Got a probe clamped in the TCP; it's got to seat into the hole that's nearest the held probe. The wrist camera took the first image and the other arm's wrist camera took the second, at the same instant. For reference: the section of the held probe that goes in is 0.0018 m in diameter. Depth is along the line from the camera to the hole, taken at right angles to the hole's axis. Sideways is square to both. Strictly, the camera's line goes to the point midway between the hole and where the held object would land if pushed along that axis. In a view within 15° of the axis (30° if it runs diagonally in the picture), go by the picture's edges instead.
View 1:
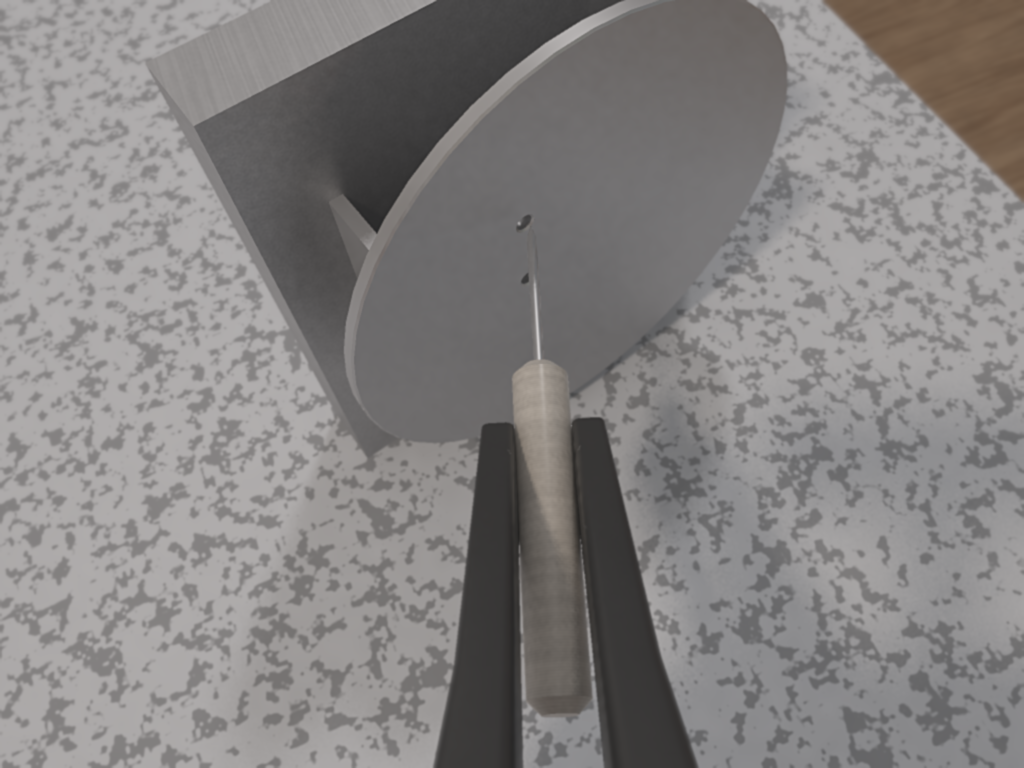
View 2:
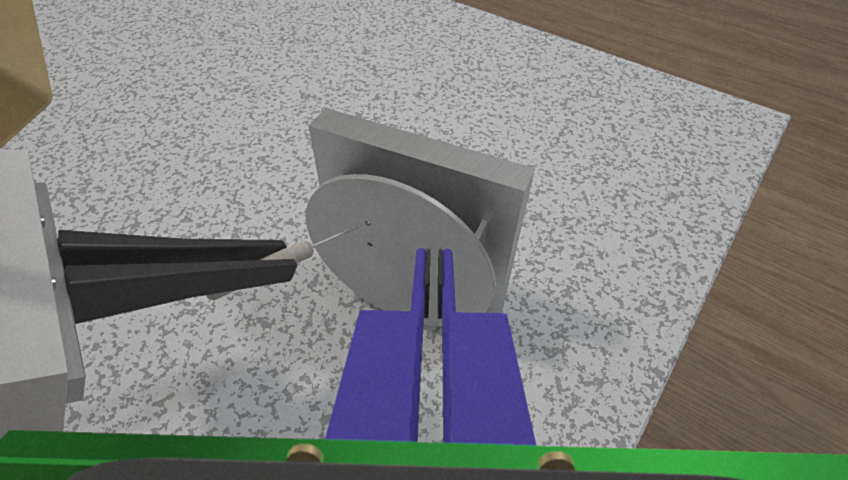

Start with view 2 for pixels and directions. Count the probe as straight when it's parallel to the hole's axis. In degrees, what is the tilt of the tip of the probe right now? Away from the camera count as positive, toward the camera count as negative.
-18°
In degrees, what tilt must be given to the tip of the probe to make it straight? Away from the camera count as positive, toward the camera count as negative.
+18°
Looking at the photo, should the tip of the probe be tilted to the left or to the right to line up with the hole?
To the left.
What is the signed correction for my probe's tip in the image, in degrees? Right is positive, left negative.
-29°
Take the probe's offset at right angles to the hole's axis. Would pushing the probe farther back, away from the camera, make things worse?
No
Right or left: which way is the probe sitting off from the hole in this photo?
left
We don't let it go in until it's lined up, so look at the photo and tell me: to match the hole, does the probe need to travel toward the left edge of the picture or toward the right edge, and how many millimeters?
Toward the right edge, 2 mm
